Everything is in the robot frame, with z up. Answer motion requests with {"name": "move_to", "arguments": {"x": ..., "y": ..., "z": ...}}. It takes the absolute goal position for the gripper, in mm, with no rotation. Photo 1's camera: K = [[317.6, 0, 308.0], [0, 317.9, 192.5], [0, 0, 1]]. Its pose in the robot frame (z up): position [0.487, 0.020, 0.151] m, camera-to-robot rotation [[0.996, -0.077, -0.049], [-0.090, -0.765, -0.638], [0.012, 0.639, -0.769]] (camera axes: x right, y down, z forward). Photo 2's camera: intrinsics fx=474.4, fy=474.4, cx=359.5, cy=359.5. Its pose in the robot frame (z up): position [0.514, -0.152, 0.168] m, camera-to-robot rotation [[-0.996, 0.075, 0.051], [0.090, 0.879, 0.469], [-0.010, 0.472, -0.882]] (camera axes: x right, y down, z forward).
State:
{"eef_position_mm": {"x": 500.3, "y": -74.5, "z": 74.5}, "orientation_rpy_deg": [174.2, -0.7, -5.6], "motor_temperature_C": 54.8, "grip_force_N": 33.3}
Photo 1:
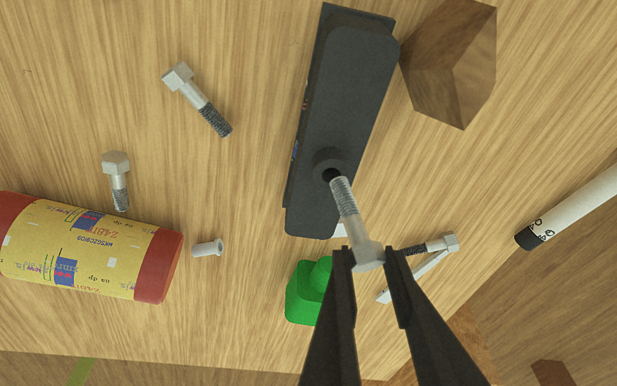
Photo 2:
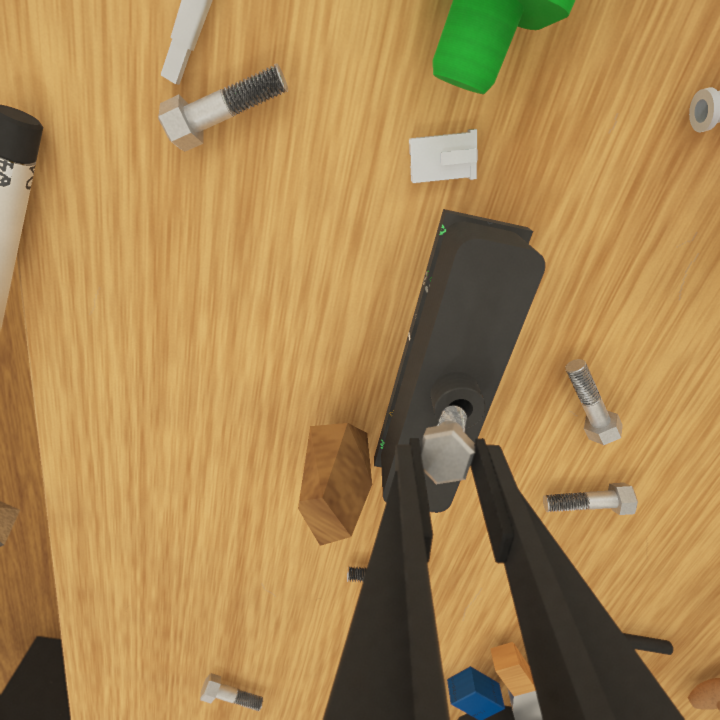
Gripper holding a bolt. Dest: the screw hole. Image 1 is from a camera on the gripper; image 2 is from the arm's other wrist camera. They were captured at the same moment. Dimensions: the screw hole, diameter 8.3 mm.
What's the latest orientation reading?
[174.2, -0.7, -5.6]
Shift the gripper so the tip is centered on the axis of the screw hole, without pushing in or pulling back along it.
{"name": "move_to", "arguments": {"x": 497.6, "y": -74.3, "z": 74.5}}
